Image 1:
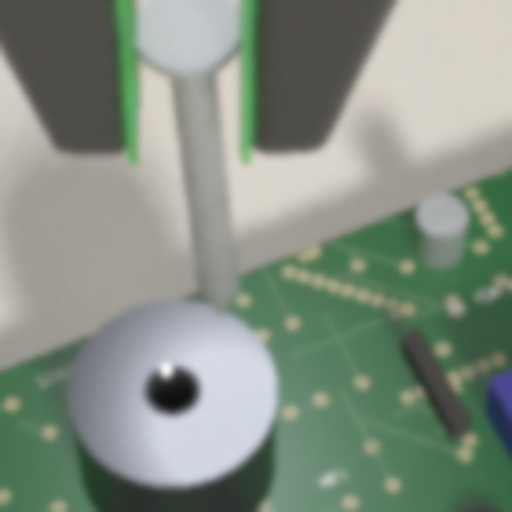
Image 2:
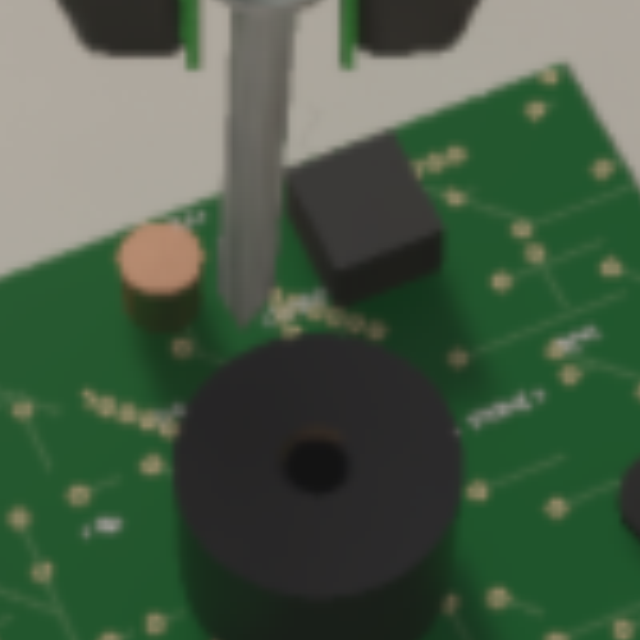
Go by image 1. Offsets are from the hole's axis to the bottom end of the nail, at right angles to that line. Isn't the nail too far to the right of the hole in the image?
Yes
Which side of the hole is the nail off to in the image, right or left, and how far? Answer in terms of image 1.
Right, 4.7 mm
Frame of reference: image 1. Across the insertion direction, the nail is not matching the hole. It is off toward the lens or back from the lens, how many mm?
Toward the lens, 1.5 mm.
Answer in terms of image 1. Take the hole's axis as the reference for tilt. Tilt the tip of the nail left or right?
Left
